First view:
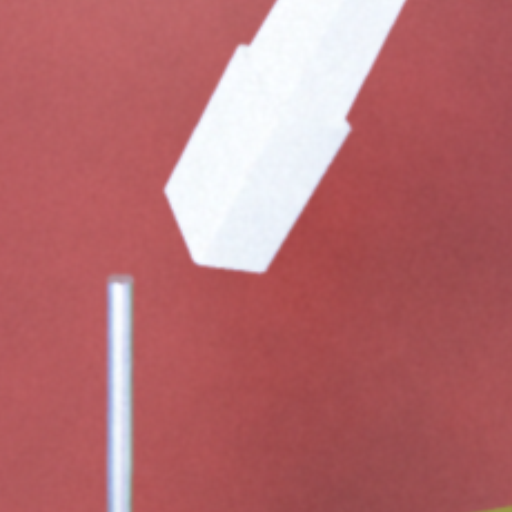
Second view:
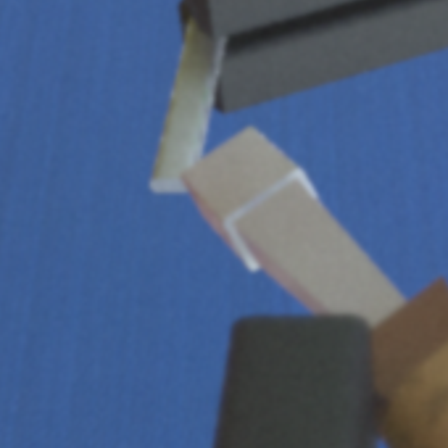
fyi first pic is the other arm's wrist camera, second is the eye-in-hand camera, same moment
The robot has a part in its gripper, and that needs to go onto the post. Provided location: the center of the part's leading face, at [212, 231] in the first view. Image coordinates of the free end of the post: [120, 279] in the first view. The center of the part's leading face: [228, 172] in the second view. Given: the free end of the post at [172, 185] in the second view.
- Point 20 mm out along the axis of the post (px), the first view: [120, 68]
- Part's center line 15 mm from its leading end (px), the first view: [288, 96]
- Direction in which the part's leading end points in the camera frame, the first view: [-0.36, 0.74, 0.57]
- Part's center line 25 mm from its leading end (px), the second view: [306, 249]
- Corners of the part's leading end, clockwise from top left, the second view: [177, 173], [250, 124], [277, 171], [205, 220]
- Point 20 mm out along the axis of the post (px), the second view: [143, 315]
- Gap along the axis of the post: 5.8 mm
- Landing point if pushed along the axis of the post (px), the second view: [234, 137]
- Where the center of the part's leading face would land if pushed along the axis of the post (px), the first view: [212, 295]
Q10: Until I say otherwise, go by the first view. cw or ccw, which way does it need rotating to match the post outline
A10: cw
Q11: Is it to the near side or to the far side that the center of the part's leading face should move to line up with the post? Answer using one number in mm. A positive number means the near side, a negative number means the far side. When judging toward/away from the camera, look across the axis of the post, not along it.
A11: -8.1
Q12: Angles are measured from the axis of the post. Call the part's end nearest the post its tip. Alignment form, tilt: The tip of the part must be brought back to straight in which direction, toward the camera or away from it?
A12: The tip must be brought back 29.1° toward the camera.
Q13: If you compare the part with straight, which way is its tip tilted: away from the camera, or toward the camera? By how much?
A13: Away from the camera, 29.1 degrees
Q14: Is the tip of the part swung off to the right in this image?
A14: No.
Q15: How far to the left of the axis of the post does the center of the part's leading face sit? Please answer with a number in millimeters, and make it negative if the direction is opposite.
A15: -8.5
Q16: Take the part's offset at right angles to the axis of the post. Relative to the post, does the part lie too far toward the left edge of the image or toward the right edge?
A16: It lies too far toward the right edge.
